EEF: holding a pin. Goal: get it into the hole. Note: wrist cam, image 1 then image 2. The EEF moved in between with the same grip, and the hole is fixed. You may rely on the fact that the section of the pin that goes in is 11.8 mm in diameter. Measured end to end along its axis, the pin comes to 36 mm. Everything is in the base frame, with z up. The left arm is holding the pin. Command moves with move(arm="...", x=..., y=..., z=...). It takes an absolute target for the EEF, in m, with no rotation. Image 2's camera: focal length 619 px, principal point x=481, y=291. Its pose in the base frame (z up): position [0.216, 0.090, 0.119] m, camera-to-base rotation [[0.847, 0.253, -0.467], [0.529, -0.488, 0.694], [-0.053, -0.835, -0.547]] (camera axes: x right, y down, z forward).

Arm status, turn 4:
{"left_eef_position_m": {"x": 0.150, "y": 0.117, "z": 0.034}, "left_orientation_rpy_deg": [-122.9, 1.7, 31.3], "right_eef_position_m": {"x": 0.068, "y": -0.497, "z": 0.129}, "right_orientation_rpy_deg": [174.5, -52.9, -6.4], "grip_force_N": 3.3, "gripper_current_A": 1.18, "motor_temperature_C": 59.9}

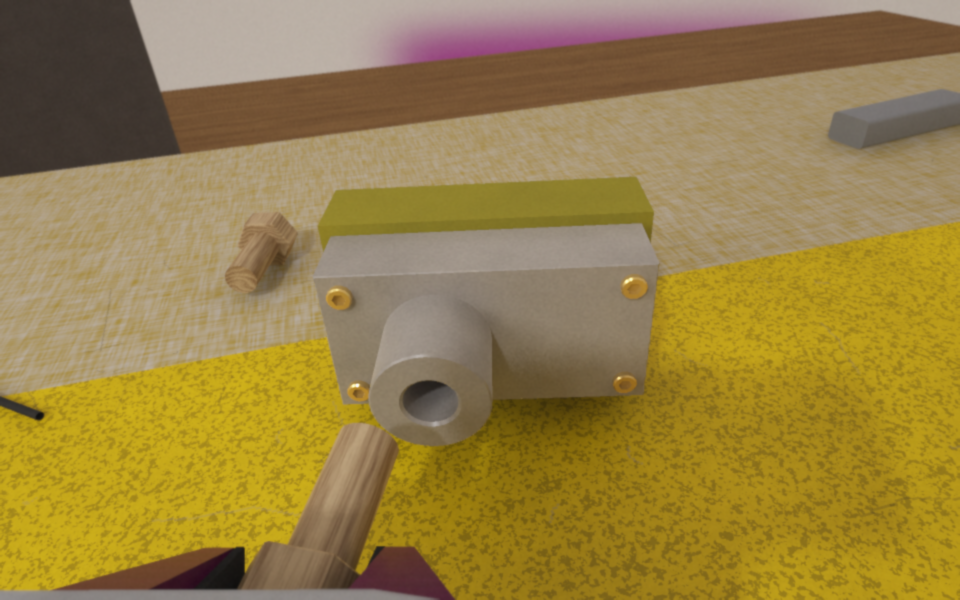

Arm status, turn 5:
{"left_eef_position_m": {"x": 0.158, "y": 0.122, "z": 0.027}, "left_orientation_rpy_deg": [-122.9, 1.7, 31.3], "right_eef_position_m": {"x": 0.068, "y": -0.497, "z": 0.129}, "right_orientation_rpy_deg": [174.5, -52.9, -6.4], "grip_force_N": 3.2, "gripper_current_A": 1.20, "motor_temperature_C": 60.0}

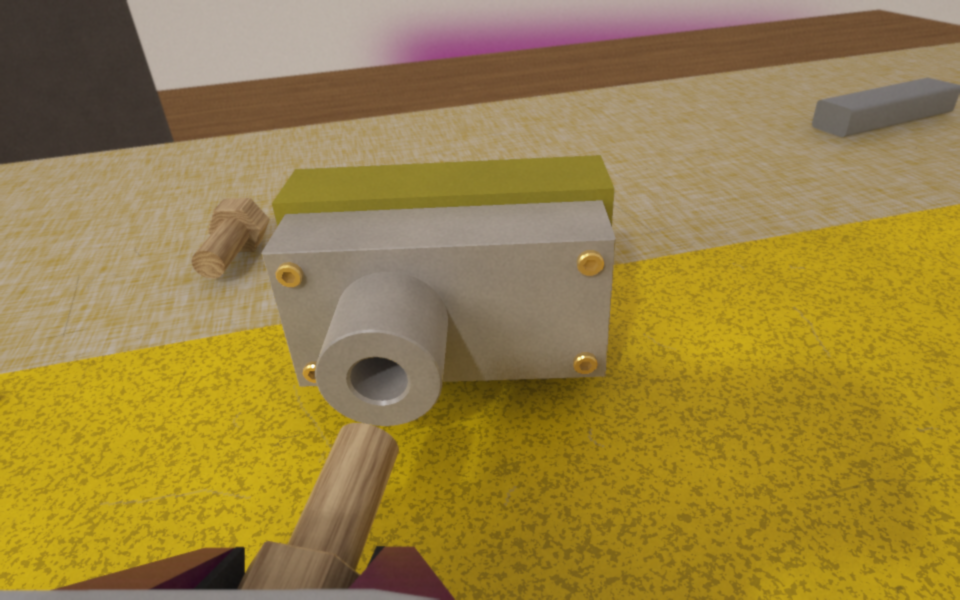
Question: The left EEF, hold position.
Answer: move(arm="left", x=0.158, y=0.122, z=0.027)
